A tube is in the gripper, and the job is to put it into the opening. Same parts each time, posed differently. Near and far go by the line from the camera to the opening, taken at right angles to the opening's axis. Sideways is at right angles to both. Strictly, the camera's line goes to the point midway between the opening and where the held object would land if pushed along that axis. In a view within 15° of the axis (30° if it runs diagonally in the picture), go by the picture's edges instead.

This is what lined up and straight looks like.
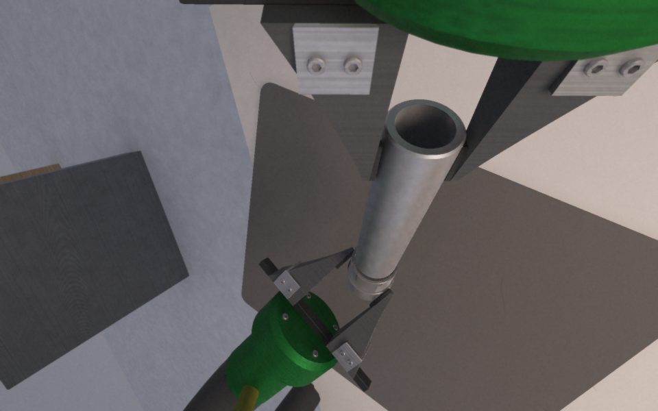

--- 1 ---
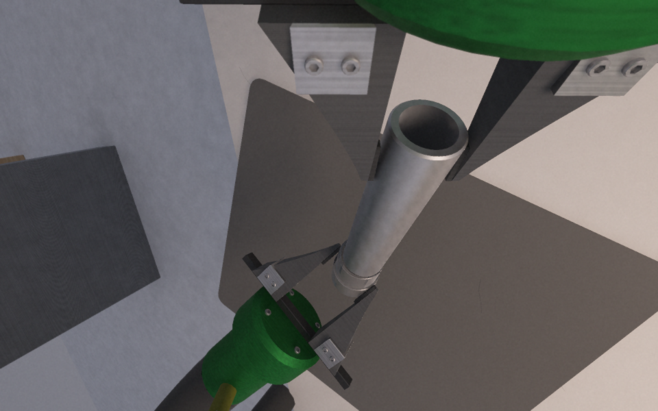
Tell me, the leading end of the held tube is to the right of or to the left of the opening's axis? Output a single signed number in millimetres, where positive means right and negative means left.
1.1
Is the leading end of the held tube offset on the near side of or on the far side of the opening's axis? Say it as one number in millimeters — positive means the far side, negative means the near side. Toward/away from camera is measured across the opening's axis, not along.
-1.6

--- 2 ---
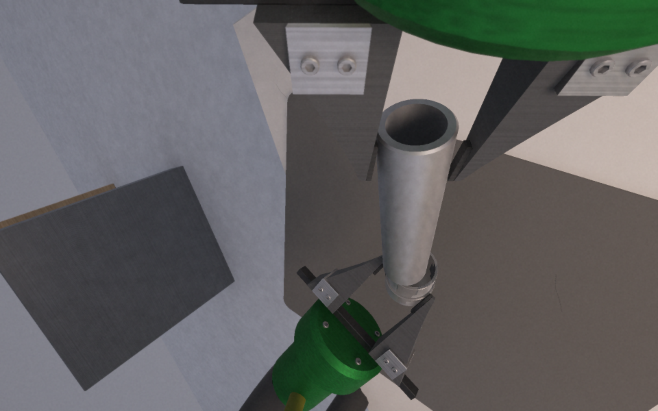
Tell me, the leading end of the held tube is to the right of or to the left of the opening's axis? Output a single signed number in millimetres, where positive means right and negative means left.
-5.2

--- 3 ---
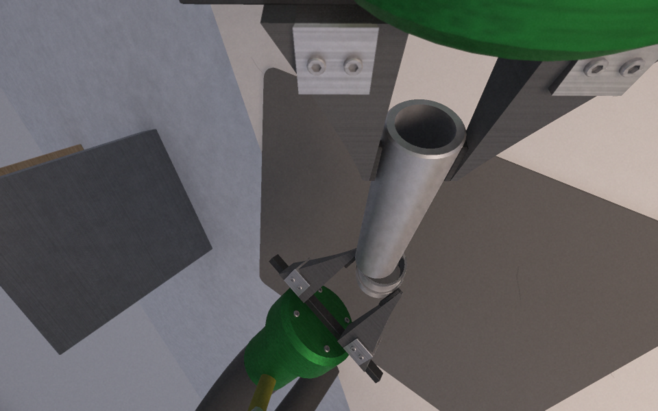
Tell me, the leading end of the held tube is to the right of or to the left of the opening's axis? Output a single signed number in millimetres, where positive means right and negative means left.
-5.2
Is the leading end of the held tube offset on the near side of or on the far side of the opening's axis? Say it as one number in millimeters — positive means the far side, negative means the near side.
0.5

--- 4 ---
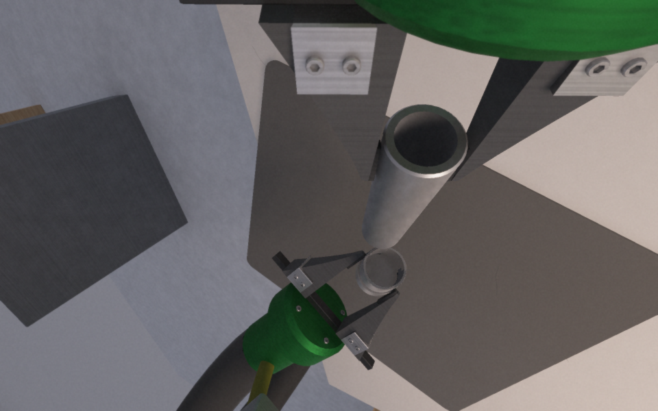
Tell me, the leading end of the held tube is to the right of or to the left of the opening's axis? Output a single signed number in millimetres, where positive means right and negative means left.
-4.4
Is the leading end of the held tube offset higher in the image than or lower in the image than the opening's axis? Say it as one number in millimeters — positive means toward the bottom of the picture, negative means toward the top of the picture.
-22.5

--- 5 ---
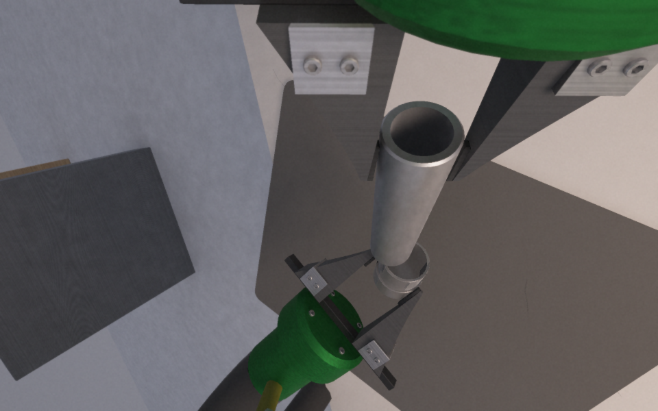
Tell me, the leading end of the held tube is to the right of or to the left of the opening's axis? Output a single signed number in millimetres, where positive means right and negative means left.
-12.5
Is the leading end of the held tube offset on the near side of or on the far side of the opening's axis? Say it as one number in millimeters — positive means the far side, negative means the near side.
1.1

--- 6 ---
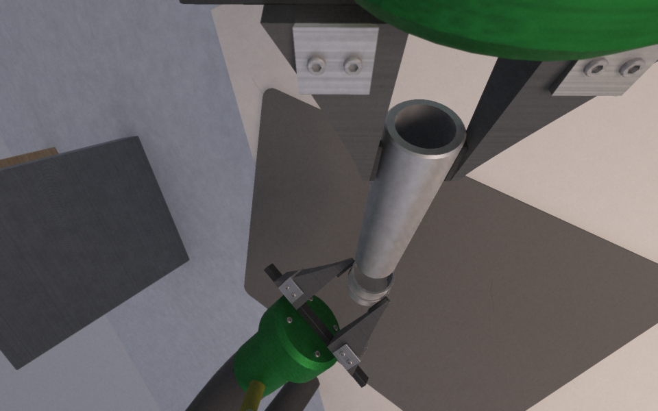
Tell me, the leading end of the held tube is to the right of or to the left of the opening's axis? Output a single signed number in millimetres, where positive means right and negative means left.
-2.6
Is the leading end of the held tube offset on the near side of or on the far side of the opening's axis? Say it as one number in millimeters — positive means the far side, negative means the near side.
1.5

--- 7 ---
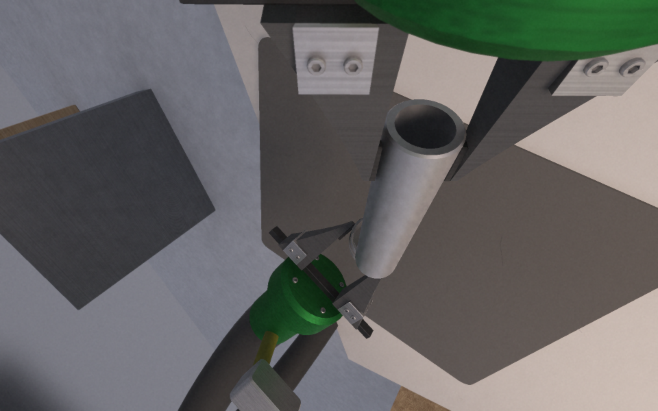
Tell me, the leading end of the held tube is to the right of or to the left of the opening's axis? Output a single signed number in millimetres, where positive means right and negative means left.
0.3
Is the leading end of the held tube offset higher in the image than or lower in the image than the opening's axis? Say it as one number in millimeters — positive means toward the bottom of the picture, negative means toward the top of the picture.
17.5
